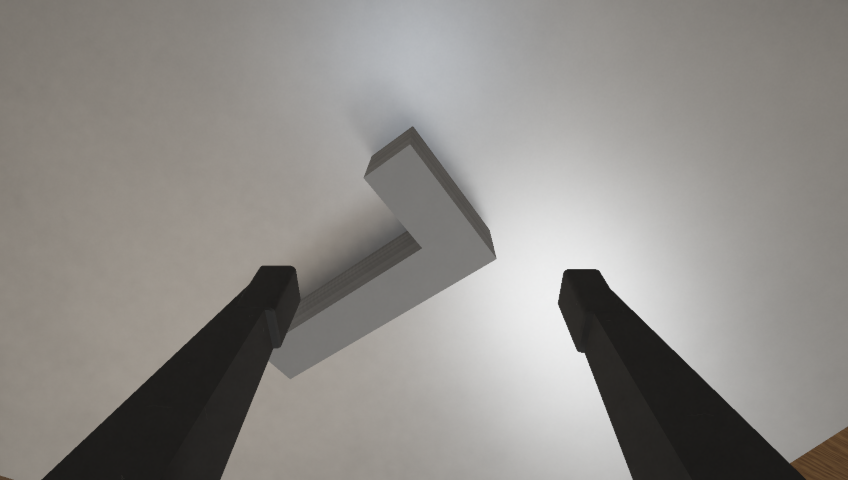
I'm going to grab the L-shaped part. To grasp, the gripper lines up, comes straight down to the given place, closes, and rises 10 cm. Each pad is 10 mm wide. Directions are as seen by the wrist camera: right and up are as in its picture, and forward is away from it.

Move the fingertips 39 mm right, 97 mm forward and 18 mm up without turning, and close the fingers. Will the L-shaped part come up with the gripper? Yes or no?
No

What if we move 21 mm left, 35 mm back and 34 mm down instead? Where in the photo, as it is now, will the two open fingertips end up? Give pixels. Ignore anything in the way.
(149, 466) and (508, 472)

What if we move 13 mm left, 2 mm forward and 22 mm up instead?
(258, 209) and (513, 211)

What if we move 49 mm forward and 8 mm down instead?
(333, 291) and (521, 294)

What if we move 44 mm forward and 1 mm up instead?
(331, 270) and (524, 272)
